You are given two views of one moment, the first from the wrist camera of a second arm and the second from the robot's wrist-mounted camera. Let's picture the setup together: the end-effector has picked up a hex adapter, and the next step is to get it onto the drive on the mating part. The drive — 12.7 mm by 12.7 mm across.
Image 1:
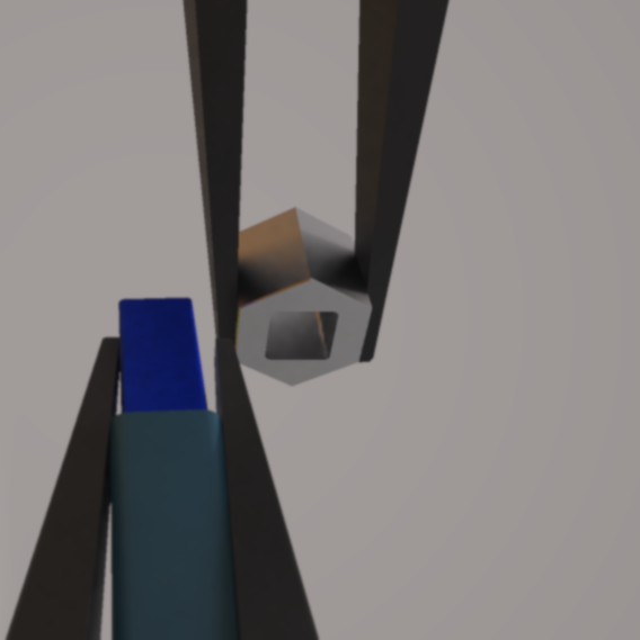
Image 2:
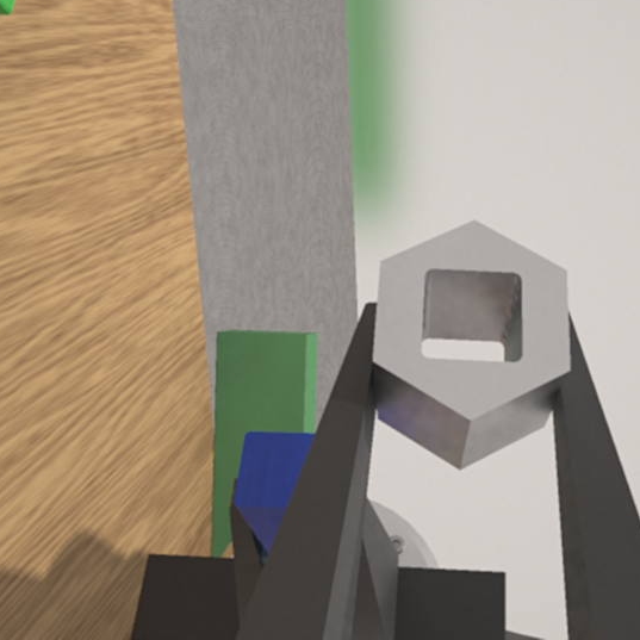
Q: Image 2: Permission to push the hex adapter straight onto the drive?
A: No. Tilt the hex adapter's tail end 5.7 degrees away from the camera, pivoting on its leading end. Move the hex adapter 31.3 mm left and 3.4 mm toward the camera. Then guide it straight on.
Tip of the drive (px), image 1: x=155, y=327
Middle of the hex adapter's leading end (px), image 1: x=300, y=336
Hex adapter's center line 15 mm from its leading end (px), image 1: x=291, y=287
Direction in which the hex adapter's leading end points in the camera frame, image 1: [0.00, 0.67, -0.74]
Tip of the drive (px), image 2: x=278, y=469
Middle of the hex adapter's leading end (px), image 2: x=462, y=378
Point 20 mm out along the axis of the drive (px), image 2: x=253, y=418
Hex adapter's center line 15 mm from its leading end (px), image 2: x=468, y=339
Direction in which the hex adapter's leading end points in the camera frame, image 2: [-0.03, 0.45, 0.89]
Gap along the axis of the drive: 10.8 mm
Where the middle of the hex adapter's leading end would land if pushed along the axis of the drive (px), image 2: x=461, y=407
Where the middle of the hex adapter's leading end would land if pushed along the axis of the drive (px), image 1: x=312, y=372
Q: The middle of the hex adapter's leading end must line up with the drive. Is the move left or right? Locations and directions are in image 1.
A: Left
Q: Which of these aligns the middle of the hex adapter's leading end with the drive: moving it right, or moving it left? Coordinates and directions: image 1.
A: Left
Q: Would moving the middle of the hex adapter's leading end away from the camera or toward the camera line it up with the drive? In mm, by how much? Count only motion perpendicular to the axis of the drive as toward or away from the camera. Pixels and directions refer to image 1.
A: 17.6 mm toward
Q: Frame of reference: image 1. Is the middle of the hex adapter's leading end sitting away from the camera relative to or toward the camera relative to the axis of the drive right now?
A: Away
